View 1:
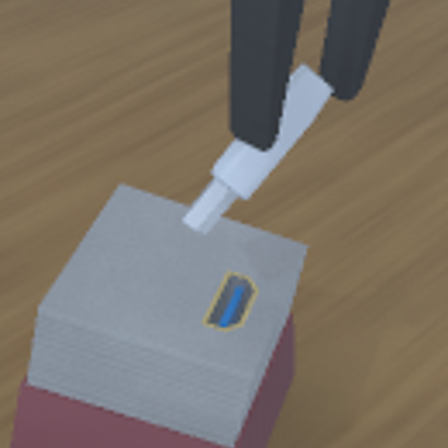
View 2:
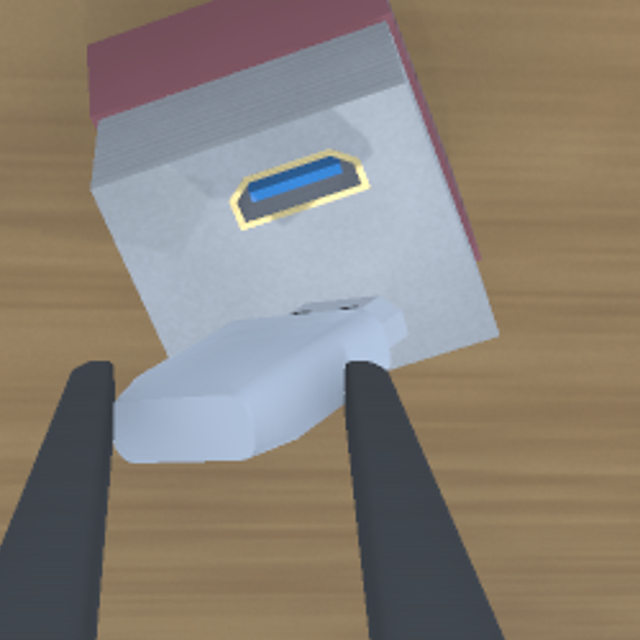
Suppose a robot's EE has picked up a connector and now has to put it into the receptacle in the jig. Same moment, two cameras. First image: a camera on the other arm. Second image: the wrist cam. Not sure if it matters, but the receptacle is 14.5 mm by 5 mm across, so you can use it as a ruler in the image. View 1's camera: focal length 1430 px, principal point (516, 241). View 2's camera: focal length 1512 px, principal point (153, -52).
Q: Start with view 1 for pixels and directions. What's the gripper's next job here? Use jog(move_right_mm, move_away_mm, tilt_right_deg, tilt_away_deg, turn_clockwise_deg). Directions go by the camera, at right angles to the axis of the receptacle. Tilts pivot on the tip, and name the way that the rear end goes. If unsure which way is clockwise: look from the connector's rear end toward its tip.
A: jog(9.2, 0.5, -26, -28, 1)
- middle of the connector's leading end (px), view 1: (195, 223)
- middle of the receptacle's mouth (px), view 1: (232, 302)
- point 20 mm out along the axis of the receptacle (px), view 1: (256, 212)
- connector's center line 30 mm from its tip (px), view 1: (310, 85)
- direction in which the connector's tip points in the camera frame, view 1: [-0.64, 0.77, 0.02]
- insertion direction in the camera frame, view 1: [-0.30, 0.77, 0.55]
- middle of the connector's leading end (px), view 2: (349, 318)
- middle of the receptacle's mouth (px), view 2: (296, 186)
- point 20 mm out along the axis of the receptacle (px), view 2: (309, 282)
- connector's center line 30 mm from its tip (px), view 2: (190, 422)
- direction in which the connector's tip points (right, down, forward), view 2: [0.60, -0.13, 0.79]
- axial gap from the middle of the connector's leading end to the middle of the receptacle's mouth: 15.2 mm
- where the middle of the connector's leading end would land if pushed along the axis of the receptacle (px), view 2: (336, 243)
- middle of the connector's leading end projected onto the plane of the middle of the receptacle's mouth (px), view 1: (179, 292)
